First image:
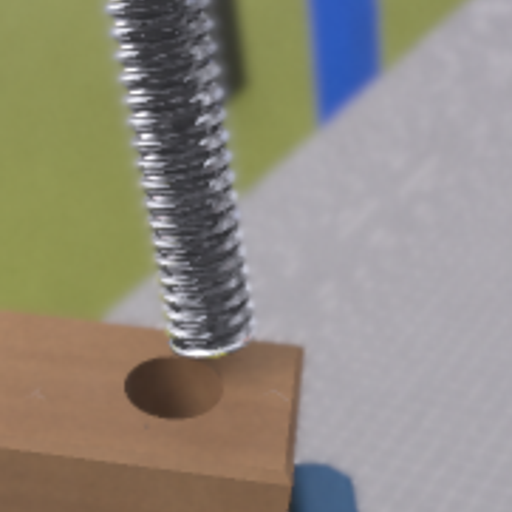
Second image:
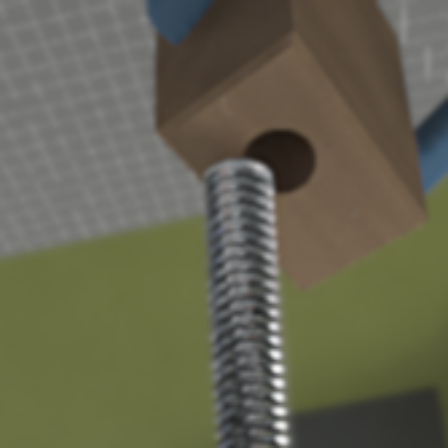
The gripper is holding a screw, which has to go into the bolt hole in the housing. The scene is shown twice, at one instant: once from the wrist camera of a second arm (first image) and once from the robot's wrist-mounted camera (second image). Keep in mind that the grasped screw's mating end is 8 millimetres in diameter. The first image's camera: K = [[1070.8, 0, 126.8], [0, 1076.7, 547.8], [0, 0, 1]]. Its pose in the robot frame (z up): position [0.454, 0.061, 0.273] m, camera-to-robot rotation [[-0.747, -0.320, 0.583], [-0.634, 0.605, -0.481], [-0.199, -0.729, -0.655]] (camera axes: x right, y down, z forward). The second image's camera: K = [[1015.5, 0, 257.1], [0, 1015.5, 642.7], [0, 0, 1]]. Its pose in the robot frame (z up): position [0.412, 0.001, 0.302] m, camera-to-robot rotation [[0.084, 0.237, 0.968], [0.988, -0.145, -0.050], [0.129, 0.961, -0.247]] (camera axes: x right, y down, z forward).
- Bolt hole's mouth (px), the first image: [173, 386]
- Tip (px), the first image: [213, 340]
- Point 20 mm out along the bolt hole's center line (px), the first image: [187, 171]
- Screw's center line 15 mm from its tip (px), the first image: [184, 168]
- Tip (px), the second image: [237, 179]
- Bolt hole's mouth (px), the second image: [278, 162]
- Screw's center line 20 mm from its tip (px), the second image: [246, 345]
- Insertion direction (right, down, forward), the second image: [-0.04, -0.89, 0.45]
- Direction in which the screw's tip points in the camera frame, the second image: [-0.05, -0.98, 0.17]
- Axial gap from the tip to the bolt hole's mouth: 3 mm
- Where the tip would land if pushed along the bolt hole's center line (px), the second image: [236, 163]
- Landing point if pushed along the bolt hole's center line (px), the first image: [210, 363]
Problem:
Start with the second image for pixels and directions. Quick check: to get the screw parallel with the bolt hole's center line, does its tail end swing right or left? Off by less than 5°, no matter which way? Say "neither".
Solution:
neither
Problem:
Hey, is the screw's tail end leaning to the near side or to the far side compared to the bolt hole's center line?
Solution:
Far side
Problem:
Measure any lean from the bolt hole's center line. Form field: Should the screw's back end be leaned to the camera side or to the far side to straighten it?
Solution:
The back end should be leaned 17.0° to the camera side.
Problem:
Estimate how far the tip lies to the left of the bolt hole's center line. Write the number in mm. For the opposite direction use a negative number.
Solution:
5
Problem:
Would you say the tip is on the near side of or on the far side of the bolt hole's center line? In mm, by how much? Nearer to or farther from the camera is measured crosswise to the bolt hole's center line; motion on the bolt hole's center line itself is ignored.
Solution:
0 mm
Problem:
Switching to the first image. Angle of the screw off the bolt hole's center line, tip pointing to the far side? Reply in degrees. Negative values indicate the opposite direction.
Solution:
-10.5
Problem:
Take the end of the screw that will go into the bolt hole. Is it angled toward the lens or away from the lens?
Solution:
Toward the lens
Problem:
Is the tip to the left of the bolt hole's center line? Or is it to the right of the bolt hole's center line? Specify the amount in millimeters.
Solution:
3 mm right
